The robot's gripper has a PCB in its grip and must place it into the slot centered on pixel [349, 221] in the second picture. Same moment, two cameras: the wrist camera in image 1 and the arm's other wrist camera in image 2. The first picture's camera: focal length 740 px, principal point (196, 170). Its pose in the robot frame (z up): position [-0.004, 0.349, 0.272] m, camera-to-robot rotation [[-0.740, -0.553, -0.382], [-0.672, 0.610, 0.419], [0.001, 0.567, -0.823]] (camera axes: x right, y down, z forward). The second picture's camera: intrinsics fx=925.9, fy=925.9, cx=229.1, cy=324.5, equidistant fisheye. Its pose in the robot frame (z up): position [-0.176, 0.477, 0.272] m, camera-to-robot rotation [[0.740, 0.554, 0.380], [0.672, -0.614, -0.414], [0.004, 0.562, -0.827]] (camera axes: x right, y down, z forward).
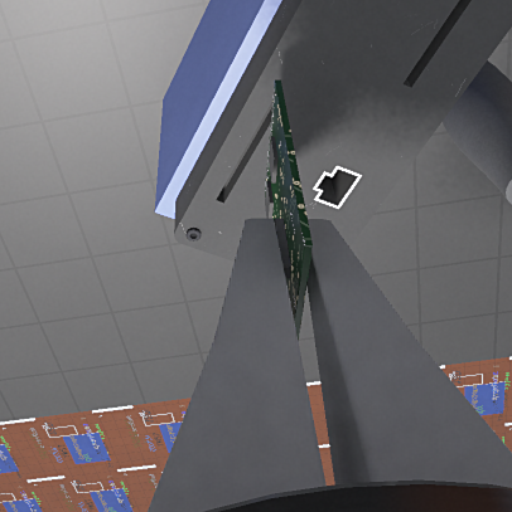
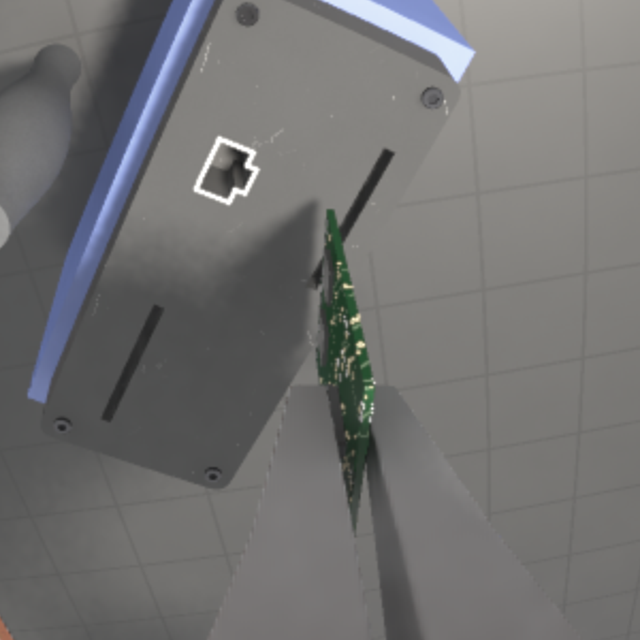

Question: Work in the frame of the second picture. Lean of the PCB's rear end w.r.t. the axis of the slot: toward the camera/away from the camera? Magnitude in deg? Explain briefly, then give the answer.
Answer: If it were straight, the PCB would be seen about 32° from end-on
It's seen about 30° from end-on
Its rear end leans 32 - 30 = 2° toward the camera, so its tip points away from the camera
Final answer: toward, 2°
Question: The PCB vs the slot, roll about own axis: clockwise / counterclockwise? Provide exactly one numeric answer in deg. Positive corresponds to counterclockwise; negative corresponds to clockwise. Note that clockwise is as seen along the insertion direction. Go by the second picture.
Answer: 23
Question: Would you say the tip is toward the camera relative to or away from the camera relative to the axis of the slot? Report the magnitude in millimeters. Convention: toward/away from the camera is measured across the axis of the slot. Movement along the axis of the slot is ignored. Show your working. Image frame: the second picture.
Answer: The second picture: tip at (324, 285), slot at (349, 221)
The first picture: tip at (272, 138), slot at (247, 153)
Let g be the gap along the axis, d the offset away from the second picture's camera, and s the offset to the right in the second picture
s ≈ -8.0 mm
In the second picture it looks 12.1 mm out along the axis: 0.48 g + 0.88 d + 0.04 s = 12.1
In the first picture it looks -3.3 mm out along the axis: 0.55 g - 0.83 d + 0.09 s = -3.3
Solving: g = 9.1 mm, d = 9.1 mm
Final answer: away, 9.1 mm
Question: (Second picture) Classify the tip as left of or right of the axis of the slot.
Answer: left
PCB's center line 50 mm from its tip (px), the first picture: (292, 269)
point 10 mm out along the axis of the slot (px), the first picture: (249, 173)
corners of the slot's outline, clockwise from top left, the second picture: (384, 147), (395, 152), (316, 290), (305, 286)
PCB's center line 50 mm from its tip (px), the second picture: (350, 431)
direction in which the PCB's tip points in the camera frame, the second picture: [0.00, -0.53, 0.85]
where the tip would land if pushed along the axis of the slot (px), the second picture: (320, 264)
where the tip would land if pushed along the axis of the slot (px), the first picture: (269, 121)
